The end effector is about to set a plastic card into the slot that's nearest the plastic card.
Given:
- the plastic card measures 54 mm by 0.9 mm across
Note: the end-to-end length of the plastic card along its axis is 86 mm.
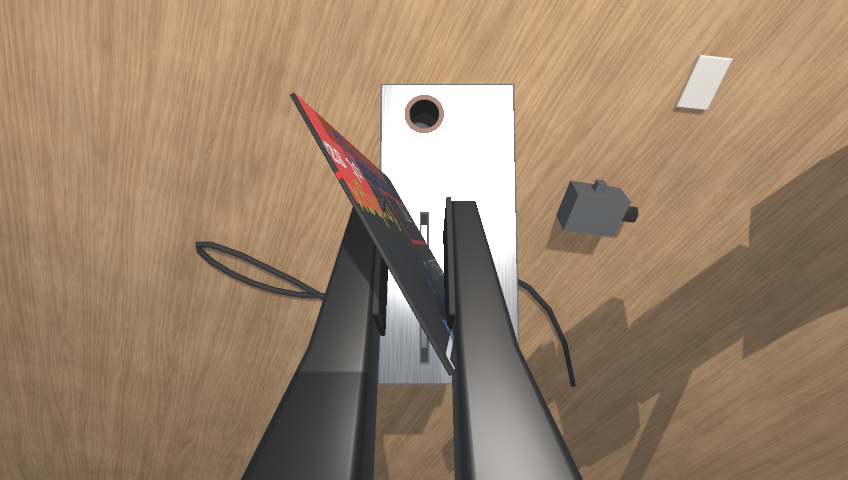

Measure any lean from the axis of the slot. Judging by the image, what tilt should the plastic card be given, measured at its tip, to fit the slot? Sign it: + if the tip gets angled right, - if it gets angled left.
-6.1°

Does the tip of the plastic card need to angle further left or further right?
Further left

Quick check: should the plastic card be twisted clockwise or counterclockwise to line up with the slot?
clockwise

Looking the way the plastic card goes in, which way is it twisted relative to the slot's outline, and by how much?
Counterclockwise, 29.9°

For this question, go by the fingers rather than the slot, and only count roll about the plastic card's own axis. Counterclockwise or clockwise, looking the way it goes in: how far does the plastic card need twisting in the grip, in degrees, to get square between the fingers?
clockwise, 30.1 degrees

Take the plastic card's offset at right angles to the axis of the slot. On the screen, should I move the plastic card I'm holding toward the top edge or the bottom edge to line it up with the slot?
bottom

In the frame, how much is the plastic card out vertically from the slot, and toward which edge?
16.8 mm, toward the top edge

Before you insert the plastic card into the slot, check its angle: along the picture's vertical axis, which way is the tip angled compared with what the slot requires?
Up

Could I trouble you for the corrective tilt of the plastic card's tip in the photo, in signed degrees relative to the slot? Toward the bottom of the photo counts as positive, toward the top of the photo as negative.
+3.7°
